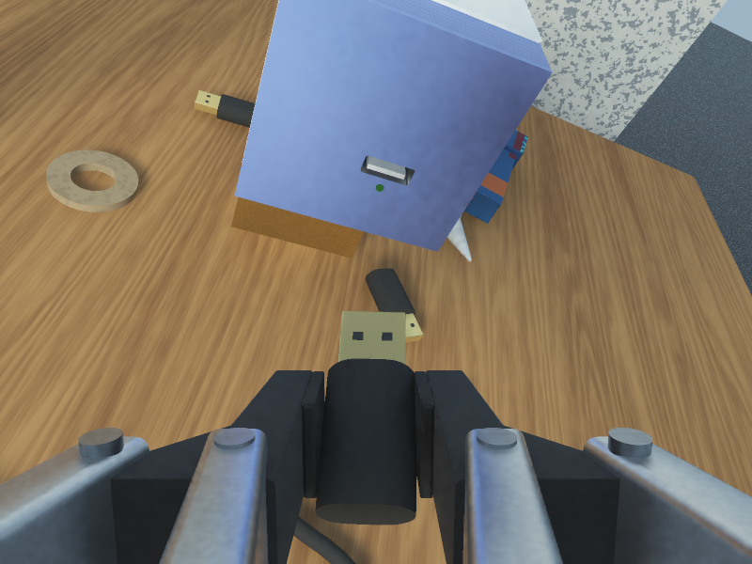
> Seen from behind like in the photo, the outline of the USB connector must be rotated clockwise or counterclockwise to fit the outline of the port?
clockwise
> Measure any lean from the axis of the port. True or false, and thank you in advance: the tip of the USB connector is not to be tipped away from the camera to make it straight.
False
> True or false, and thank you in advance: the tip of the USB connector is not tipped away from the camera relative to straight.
True
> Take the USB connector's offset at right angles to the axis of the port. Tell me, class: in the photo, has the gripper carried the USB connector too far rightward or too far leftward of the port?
It has carried it too far leftward.
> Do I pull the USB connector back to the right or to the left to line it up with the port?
right
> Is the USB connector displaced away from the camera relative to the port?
Yes
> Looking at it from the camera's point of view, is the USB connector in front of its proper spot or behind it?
behind
